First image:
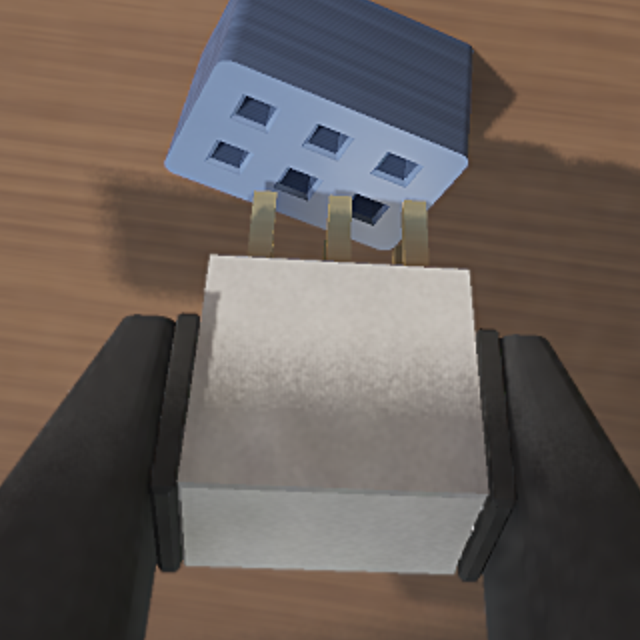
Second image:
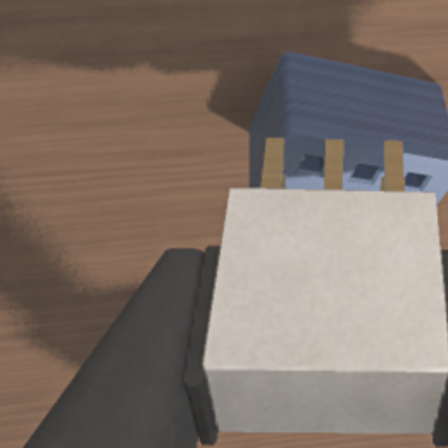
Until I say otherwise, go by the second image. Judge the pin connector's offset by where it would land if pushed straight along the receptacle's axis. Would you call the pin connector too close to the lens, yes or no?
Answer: Yes

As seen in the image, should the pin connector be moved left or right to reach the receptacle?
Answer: Right

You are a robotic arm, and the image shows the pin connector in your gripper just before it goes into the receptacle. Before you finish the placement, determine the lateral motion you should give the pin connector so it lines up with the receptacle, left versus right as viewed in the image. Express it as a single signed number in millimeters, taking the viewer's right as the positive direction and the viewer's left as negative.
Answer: +2.6 mm

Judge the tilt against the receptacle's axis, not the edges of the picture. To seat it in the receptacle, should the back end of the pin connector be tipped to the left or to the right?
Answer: right

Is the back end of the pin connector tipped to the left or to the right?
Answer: left

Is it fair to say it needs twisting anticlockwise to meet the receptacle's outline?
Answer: No

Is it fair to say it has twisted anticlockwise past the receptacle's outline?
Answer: Yes

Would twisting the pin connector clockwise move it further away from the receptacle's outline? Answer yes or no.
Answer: No
